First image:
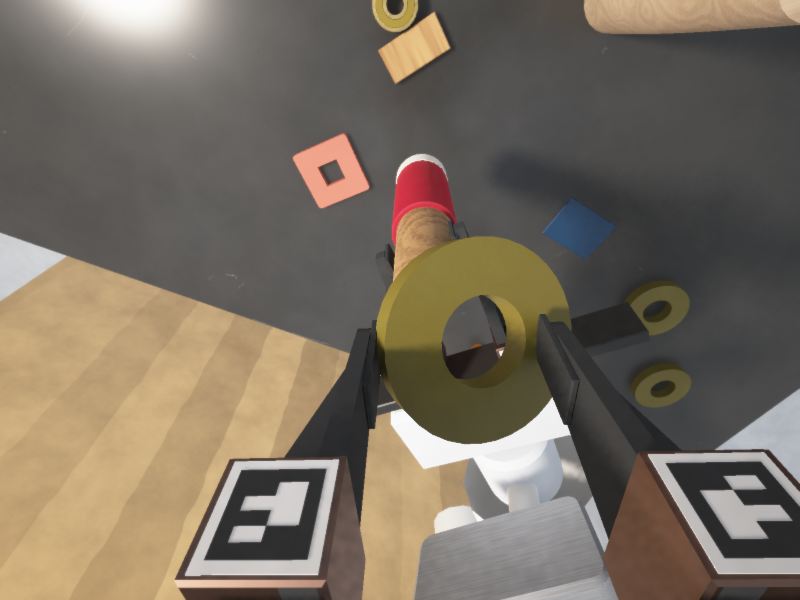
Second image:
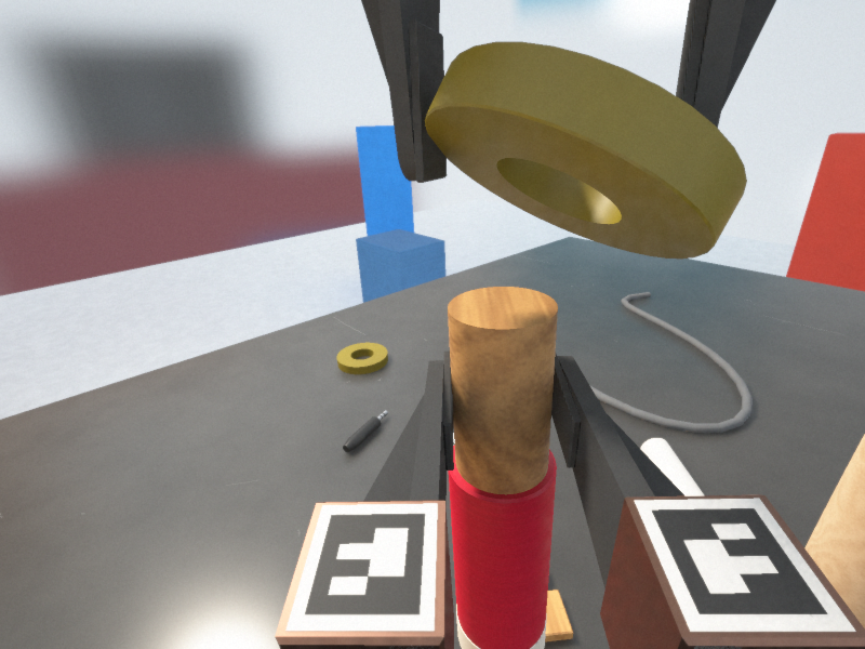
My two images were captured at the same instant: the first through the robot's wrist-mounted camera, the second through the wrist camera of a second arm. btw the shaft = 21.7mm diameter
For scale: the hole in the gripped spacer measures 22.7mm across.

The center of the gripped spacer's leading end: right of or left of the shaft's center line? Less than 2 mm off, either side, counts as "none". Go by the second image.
right
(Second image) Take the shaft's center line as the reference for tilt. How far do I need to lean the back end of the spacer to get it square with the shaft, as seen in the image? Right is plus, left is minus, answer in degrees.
-26°
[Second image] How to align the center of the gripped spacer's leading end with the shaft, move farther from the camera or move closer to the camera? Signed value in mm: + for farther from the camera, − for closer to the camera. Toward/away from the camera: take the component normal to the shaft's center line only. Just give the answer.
2.7
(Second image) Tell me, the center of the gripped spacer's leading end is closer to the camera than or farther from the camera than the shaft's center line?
closer
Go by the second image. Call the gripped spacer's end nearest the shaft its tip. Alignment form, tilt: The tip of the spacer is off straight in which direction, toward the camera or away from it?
The tip is off straight by 24° toward the camera.
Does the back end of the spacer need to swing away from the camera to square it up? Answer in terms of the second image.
No
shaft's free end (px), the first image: (428, 289)
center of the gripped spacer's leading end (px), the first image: (468, 336)
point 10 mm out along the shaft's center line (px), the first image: (429, 308)
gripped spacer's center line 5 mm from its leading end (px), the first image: (477, 339)
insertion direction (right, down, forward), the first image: [0.02, -0.56, 0.83]
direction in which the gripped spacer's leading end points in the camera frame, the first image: [-0.31, -0.07, 0.95]
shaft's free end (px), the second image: (501, 305)
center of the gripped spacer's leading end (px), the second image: (556, 193)
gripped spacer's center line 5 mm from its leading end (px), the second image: (570, 165)
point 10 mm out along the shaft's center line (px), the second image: (501, 257)
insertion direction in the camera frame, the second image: [0.06, 0.90, 0.42]
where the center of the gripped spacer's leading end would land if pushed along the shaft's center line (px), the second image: (550, 312)
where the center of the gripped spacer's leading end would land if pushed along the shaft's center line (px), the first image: (460, 290)
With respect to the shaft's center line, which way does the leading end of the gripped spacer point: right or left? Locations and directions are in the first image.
left
